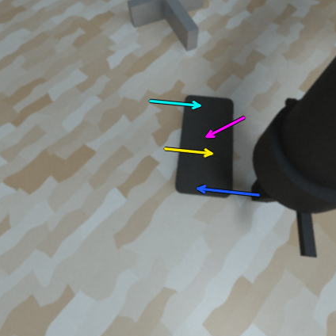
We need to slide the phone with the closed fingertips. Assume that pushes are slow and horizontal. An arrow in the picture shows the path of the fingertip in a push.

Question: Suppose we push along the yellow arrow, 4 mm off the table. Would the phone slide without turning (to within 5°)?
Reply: No.
